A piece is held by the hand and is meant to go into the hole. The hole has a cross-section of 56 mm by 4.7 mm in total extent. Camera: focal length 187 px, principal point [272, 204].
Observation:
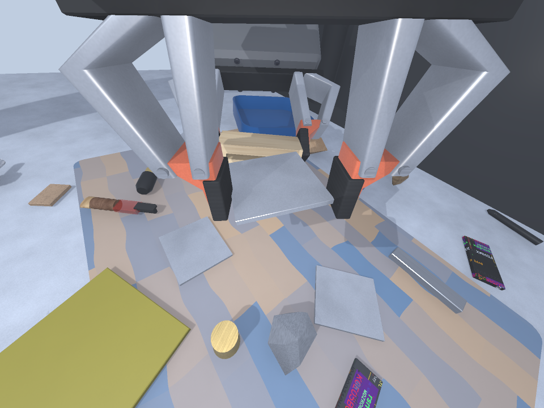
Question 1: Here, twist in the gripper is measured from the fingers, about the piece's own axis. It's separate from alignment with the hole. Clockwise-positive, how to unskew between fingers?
+3°

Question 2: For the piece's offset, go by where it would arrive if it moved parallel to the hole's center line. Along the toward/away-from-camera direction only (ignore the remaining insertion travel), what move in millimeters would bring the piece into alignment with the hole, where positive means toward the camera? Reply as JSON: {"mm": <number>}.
{"mm": -3.1}

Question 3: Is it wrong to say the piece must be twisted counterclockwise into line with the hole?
Yes

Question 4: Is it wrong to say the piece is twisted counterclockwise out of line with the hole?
No

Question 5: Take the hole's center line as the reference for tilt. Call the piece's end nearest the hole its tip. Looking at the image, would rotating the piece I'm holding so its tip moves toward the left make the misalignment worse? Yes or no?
Yes

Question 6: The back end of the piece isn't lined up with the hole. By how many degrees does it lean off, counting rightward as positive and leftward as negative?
+13°

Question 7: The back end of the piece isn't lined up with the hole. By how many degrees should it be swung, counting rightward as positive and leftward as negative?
-13°
